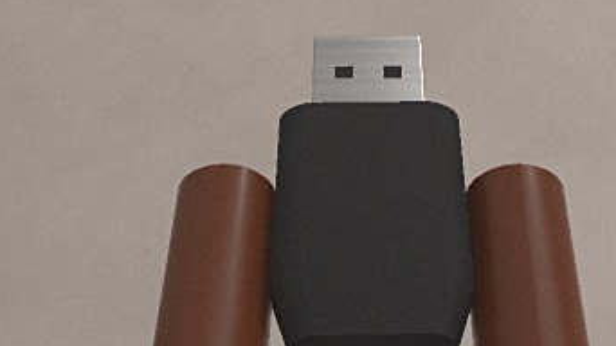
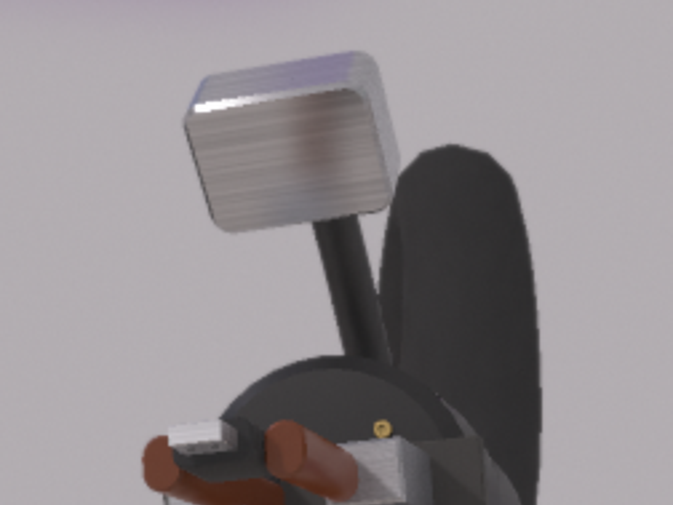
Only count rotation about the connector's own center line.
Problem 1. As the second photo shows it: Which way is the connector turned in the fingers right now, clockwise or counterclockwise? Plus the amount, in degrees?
0°

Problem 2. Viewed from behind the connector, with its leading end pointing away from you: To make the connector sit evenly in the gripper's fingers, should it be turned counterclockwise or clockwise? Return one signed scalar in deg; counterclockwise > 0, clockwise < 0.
0
